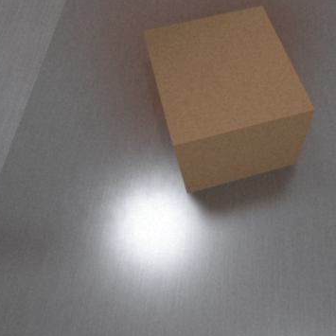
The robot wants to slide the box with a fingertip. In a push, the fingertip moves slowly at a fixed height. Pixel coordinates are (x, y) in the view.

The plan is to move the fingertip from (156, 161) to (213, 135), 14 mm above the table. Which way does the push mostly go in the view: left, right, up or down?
right

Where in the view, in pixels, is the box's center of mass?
(224, 101)

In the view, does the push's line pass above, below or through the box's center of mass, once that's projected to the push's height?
Below it

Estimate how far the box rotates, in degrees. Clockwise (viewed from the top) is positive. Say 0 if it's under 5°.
-7
